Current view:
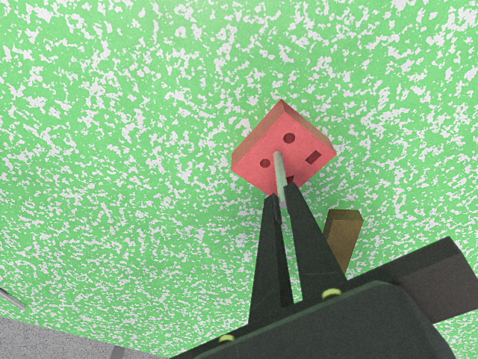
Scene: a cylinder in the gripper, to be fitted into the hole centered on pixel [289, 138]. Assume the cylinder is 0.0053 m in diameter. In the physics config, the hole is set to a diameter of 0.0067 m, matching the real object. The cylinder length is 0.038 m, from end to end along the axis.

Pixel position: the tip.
(277, 154)

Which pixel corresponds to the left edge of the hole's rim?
(283, 140)

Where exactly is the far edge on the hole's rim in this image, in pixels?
(290, 143)

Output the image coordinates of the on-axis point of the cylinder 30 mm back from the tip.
(282, 191)

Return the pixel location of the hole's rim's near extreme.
(288, 133)

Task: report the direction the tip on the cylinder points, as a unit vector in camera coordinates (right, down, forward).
[0.01, -0.67, 0.74]

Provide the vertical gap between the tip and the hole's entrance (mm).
6.7 mm

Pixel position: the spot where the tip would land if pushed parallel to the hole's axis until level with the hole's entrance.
(276, 149)

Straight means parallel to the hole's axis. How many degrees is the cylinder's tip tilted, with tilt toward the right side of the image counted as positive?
2°

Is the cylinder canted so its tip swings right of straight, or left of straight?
Right

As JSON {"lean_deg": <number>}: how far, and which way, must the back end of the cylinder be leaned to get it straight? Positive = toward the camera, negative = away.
{"lean_deg": 8}

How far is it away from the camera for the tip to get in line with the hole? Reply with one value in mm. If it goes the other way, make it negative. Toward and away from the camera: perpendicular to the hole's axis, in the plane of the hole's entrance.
-4.3
